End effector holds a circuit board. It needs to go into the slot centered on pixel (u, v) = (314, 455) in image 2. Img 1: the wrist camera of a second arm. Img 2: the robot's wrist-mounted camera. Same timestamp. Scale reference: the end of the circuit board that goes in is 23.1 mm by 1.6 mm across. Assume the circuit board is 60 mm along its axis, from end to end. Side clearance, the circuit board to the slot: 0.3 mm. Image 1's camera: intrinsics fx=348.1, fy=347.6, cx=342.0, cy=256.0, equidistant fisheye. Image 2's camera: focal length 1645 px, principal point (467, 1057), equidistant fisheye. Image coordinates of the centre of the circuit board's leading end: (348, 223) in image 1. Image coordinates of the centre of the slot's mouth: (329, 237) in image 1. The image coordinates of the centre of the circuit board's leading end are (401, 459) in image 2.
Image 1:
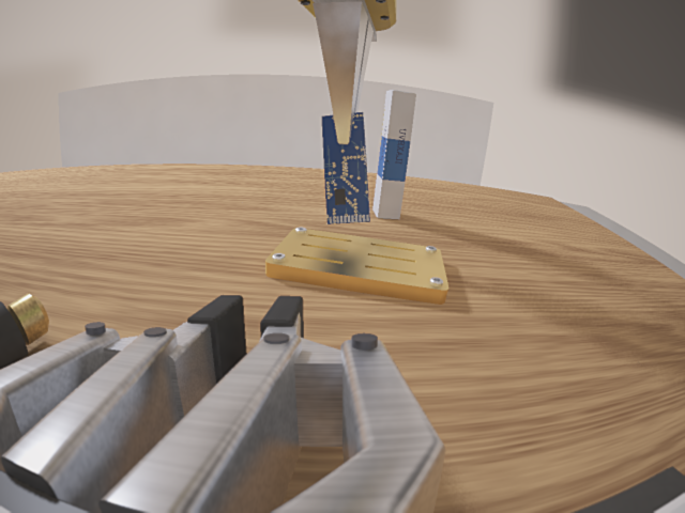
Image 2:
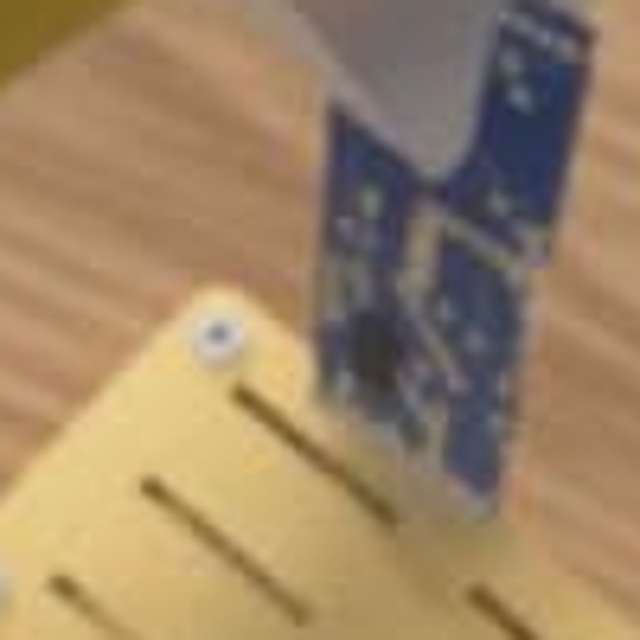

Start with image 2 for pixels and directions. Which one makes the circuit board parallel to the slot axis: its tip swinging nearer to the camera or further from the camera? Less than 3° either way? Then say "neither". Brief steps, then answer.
Tip at (401, 459)
30 mm back along its center line: (428, 247)
If it were straight, that would be at (406, 350)
The difference has a component of 111.1 px further from the camera
At about 10.58 px/mm, that's 111.1 / 10.58 = 10.5 mm
Its top leans asin(10.5 / 30) = 20° that way, so its tip points nearer to the camera
So: further
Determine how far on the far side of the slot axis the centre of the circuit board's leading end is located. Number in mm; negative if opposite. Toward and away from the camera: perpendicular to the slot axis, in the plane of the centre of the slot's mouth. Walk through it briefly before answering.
Image 2: tip at (401, 459), slot at (314, 455)
Image 1: tip at (348, 223), slot at (329, 237)
Let g be the gap along the axis, d the offset away from image 2's camera, and s the offset to the right in image 2
s ≈ 8.9 mm
In image 2 it looks -1.5 mm out along the axis: 0.31 g + 0.95 d - 0.08 s = -1.5
In image 1 it looks 8.7 mm out along the axis: 0.93 g + 0.3 d + 0.21 s = 8.7
Solving: g = 8.5 mm, d = -3.6 mm
So: -3.6
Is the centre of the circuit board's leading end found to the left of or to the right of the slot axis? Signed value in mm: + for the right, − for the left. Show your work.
Tip at (401, 459), slot at (314, 455)
Gap along the axis ≈ 8.5 mm
Pushed straight in, it lands at (400, 484)
Its miss has a component of 84.6 px to the right
Scale that way ≈ 9.53 px/mm
Offset = 84.6 / 9.53 = 8.9 mm
So: 8.9
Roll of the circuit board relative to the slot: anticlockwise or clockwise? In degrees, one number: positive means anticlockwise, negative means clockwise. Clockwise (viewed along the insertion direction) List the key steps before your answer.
Across its tip, its midline runs from (316, 400) to (489, 523)
Matched to the slot, that would run from (316, 400) to (489, 523)
So it's rolled about 0°
So: 0
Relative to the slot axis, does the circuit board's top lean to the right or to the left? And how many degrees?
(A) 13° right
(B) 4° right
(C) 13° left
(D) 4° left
B
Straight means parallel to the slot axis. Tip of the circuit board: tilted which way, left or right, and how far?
4° to the left
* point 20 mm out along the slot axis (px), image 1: (332, 202)
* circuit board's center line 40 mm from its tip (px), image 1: (344, 149)
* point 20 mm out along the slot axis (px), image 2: (306, 390)
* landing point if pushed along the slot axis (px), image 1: (347, 237)
